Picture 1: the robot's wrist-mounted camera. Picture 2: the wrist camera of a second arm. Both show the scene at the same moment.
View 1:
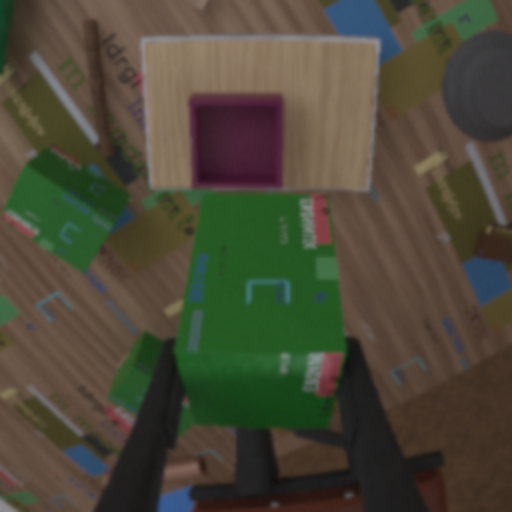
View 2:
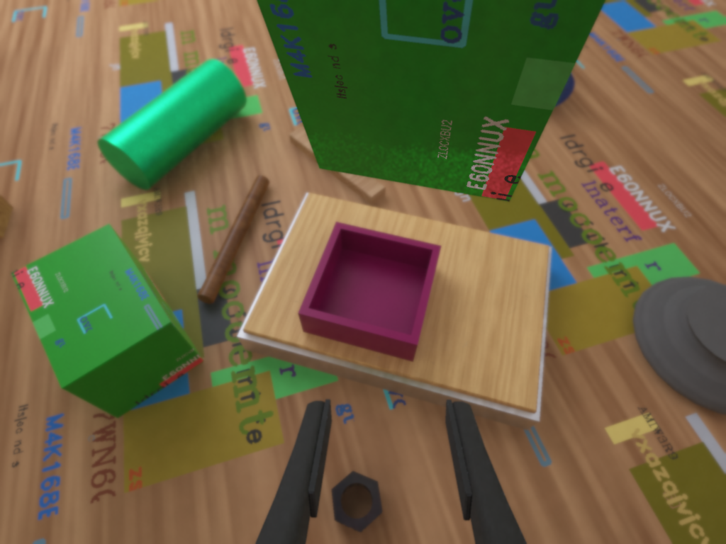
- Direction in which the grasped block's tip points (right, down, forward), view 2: [0.10, 0.30, 0.95]

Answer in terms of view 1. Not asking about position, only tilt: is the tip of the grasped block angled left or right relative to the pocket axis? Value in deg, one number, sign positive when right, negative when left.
+1
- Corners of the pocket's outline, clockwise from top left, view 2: [340, 228], [432, 249], [411, 335], [308, 308]

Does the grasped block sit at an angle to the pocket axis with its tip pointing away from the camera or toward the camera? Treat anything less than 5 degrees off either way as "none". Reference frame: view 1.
Toward
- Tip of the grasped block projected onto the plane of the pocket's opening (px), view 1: [262, 159]
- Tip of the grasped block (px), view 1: [265, 239]

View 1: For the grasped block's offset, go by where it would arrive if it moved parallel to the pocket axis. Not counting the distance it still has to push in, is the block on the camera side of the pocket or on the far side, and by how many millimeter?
On the far side, 6.2 mm.

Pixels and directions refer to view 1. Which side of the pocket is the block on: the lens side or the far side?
the far side
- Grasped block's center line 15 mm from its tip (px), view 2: [434, 48]
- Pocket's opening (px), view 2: [373, 277]
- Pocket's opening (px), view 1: [236, 145]
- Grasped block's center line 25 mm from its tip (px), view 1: [263, 299]
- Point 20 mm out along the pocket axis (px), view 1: [234, 158]
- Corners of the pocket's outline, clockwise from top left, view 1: [195, 105], [277, 105], [276, 183], [197, 183]
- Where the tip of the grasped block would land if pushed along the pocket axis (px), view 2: [400, 300]
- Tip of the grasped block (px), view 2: [430, 105]
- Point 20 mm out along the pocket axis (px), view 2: [374, 246]
